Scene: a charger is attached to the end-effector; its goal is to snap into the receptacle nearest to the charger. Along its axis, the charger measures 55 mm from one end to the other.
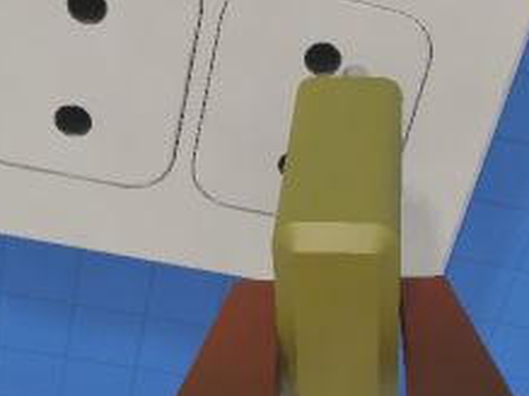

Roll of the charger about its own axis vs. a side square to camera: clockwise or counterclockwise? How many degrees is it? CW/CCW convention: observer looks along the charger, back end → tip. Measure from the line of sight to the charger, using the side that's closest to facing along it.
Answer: 5° counterclockwise
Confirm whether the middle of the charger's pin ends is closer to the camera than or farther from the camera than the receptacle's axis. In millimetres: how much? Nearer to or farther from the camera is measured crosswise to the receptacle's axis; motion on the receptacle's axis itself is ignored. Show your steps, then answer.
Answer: Tip at (356, 131), receptacle at (308, 114)
Gap along the axis ≈ 0.3 mm
Pushed straight in, it lands at (356, 130)
Its miss has a component of 16.4 px farther from the camera
Scale that way ≈ 5.7 px/mm
Offset = 16.4 / 5.7 = 2.9 mm
=> 2.9 mm farther
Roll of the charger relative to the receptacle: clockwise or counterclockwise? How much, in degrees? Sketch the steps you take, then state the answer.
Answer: Across its tip, its midline runs from (343, 131) to (370, 131)
Matched to the receptacle, that would run from (343, 128) to (369, 134)
So it's rolled about 15° counterclockwise
=> 15° counterclockwise
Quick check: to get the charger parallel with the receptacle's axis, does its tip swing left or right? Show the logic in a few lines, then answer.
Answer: Tip at (356, 131)
50 mm back along its center line: (340, 340)
If it were straight, that would be at (367, 337)
The difference has a component of 27.3 px left
At about 8.24 px/mm, that's 27.3 / 8.24 = 3.3 mm
Its back end leans asin(3.3 / 50) = 4° that way, so its tip points right
=> left
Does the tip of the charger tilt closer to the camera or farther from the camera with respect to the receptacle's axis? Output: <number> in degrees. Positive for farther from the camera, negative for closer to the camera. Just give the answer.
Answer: 0
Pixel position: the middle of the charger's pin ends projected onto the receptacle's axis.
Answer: (308, 115)
